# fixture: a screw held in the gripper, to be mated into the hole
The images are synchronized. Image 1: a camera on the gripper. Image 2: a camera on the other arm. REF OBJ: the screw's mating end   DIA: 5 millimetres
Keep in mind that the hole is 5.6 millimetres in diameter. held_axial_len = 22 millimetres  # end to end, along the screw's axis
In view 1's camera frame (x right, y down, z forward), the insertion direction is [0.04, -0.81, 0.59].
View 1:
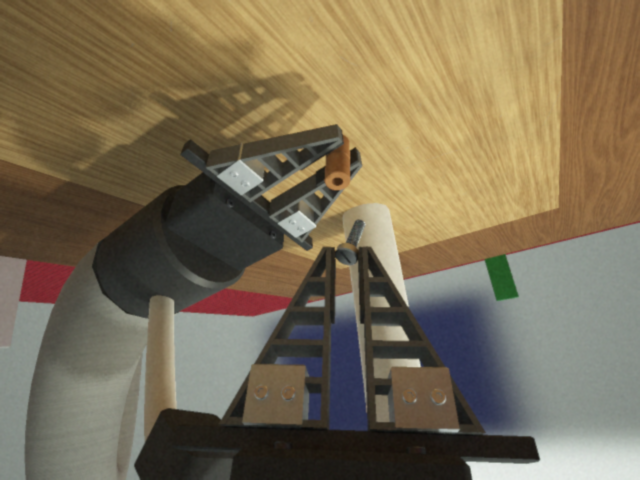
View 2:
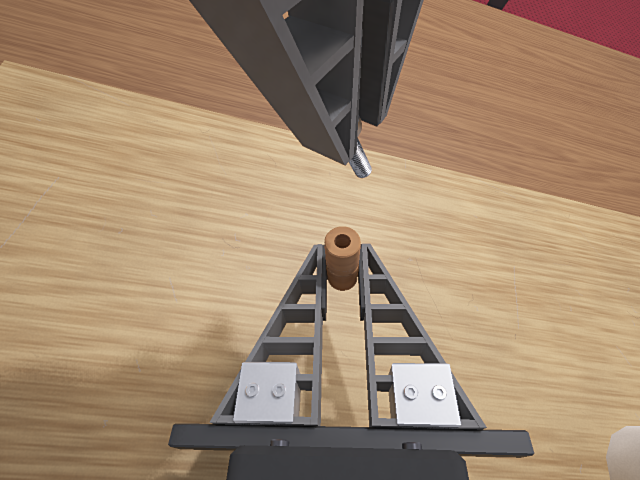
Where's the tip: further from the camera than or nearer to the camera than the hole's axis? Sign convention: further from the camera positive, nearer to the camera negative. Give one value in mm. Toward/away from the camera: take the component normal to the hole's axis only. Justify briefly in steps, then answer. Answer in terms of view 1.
View 1: tip at [360, 223], hole at [337, 181]
View 2: tip at [363, 171], hole at [342, 241]
Let g be the gap along the axis, d the offset away from view 1's camera, and s the offset to the right in view 1
s ≈ 10.1 mm
In view 1 it looks 17.9 mm out along the axis: 0.7 g + 0.72 d - 0.03 s = 17.9
In view 2 it looks 19.9 mm out along the axis: 0.51 g - 0.45 d + 0.73 s = 19.9
Solving: g = 25.2 mm, d = 0.8 mm
Final answer: 0.8
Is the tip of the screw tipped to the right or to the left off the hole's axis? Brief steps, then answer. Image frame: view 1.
Tip at [360, 223]
20 mm back along its center line: [347, 254]
If it were straight, that would be at [361, 262]
The difference has a component of 14.5 px to the left
At about 2.52 px/mm, that's 14.5 / 2.52 = 5.8 mm
Its back end leans asin(5.8 / 20) = 17° that way, so its tip points to the right
Final answer: Right
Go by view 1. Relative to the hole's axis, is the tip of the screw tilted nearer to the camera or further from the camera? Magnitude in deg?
Further, 12°
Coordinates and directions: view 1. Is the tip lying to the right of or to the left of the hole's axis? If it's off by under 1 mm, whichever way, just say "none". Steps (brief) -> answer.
Tip at [360, 223], hole at [337, 181]
Gap along the axis ≈ 25.3 mm
Pushed straight in, it lands at [358, 182]
Its miss has a component of 21.0 px to the right
Scale that way ≈ 2.09 px/mm
Offset = 21.0 / 2.09 = 10.0 mm
Final answer: Right
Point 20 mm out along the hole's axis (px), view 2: [342, 205]
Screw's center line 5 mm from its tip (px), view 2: [358, 161]
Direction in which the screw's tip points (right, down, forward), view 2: [0.37, 0.36, 0.86]
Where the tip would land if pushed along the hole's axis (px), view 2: [359, 220]
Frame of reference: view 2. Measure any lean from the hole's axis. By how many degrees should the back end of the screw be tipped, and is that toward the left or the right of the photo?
18°, toward the right.
